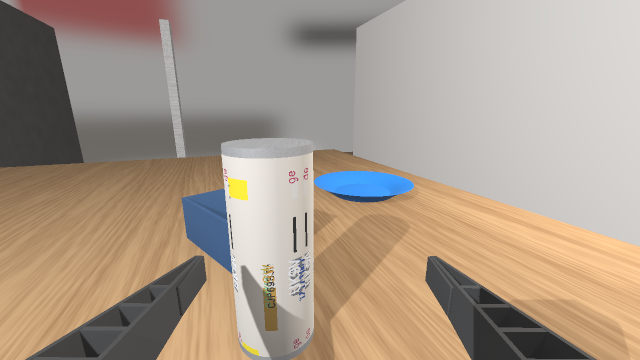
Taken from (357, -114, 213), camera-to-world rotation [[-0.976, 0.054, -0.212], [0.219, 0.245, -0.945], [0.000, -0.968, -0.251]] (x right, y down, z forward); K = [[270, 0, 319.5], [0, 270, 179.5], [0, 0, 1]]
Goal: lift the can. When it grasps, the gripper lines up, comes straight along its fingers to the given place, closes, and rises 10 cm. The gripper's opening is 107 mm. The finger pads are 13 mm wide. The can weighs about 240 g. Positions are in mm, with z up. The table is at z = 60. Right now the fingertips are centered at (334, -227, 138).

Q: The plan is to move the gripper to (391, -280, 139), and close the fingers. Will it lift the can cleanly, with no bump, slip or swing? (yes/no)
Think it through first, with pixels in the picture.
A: Open fingertips: (123, 231) and (295, 231)
Their height above the table: 79 mm
Way in: a finger hits the can at (293, 232).
Answer: no

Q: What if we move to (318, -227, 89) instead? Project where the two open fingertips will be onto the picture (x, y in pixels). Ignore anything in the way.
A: (246, 344) and (443, 345)

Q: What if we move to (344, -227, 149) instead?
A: (180, 249) and (409, 250)

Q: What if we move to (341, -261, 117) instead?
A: (206, 270) and (379, 270)
